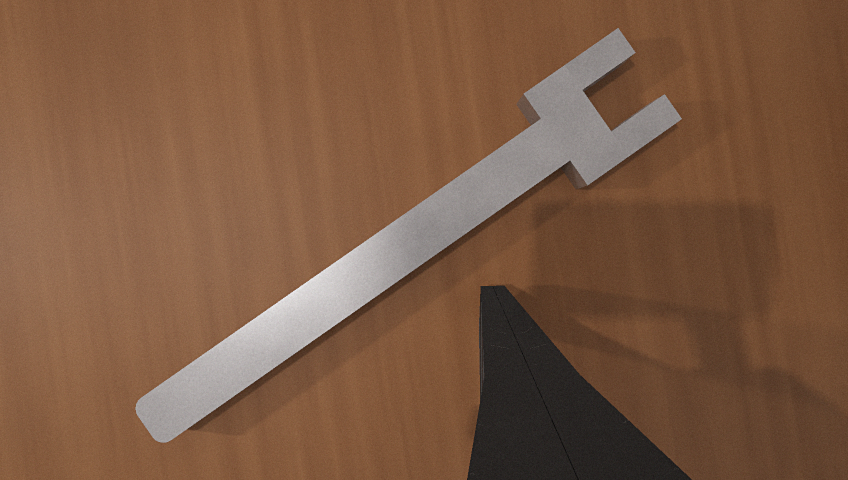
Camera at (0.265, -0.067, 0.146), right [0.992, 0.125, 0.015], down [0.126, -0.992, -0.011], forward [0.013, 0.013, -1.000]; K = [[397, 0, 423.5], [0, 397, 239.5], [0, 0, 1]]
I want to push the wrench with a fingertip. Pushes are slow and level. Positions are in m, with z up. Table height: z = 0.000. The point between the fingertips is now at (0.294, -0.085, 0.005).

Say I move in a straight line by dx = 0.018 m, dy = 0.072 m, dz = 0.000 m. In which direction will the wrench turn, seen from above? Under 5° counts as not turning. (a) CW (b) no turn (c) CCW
c
